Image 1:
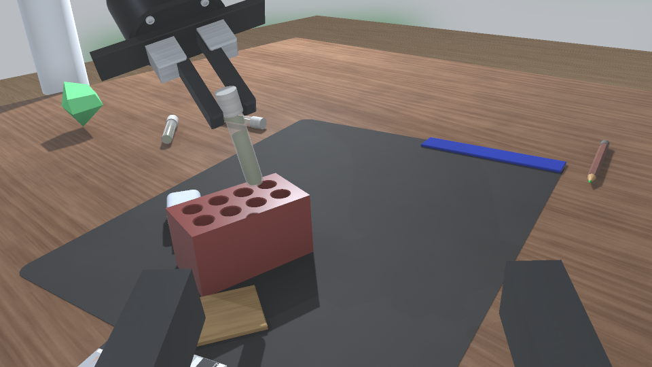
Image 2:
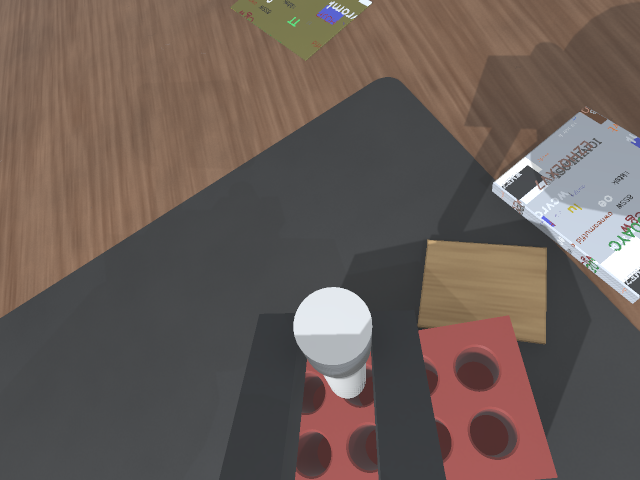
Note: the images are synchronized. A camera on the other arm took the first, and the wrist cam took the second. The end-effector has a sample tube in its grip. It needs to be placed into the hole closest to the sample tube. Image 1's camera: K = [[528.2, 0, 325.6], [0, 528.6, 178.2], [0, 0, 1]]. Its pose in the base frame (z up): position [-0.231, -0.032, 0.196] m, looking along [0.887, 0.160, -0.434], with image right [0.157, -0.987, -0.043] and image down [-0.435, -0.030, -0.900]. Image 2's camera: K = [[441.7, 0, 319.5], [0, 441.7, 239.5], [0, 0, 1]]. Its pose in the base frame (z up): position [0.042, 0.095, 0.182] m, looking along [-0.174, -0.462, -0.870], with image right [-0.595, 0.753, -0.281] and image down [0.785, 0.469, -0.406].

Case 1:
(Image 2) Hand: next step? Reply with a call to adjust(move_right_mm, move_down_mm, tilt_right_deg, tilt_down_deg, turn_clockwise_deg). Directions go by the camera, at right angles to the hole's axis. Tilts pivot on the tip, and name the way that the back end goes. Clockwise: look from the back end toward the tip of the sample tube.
adjust(1.0, -0.1, -11, 0, 0)
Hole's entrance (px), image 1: (256, 202)
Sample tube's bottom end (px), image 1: (255, 182)
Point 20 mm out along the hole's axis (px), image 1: (252, 172)
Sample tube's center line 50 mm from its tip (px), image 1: (231, 108)
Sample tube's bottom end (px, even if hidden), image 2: (347, 379)
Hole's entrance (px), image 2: (360, 384)
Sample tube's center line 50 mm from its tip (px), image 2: (336, 339)
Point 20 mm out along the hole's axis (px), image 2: (345, 375)
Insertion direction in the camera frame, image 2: [0.28, 0.41, 0.87]
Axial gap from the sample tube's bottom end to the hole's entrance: 13 mm
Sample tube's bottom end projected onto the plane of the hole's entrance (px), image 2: (357, 384)
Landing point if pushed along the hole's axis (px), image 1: (257, 201)

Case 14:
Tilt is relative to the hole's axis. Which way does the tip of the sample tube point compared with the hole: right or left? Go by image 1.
Right

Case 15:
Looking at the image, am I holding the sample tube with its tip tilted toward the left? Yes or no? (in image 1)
No
